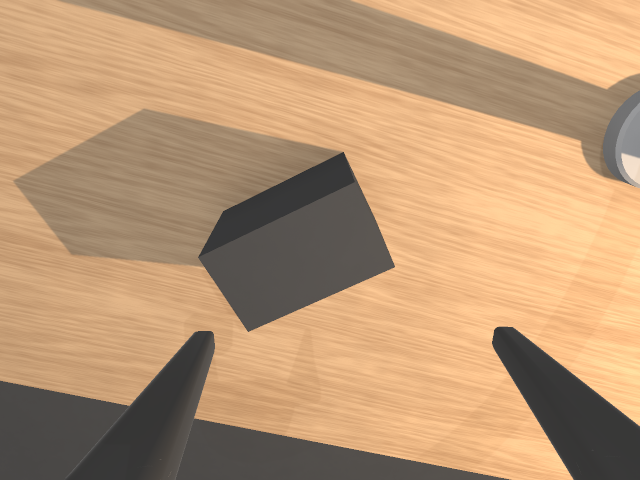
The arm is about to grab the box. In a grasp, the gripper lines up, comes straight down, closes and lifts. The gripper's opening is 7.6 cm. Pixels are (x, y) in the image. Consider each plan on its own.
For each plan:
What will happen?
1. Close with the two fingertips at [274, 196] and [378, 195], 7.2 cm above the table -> It slips out of the fingers as they lift.
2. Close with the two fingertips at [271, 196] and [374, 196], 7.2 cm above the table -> It slips out of the fingers as they lift.
